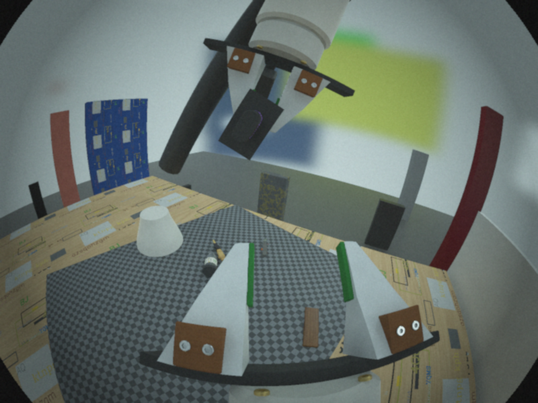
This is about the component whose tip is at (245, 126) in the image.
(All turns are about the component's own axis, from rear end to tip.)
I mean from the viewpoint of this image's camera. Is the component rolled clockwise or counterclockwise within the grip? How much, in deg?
Clockwise, 13°
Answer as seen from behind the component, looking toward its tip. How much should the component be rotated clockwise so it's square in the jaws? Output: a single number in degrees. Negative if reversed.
+13
